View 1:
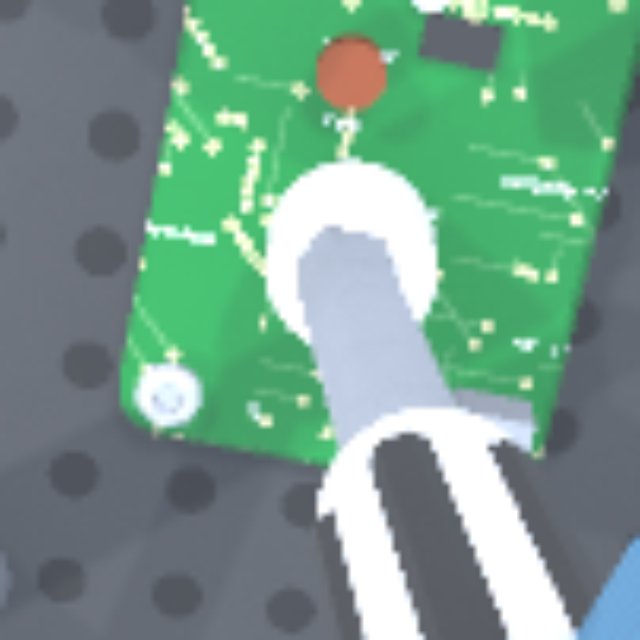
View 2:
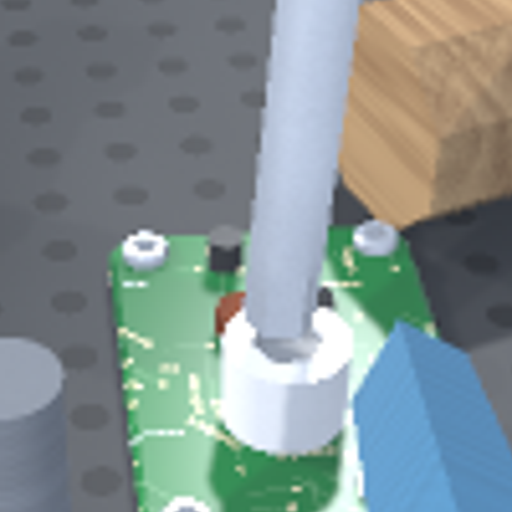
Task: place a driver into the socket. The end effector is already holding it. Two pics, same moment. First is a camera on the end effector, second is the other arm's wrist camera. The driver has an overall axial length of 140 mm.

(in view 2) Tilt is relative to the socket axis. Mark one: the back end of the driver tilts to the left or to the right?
right
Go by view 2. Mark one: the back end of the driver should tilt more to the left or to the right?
left
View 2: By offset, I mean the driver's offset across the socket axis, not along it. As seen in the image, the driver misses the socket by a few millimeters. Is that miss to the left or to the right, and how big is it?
To the left, 1 mm
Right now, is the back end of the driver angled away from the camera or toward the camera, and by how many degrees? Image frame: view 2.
Away from the camera, 5 degrees
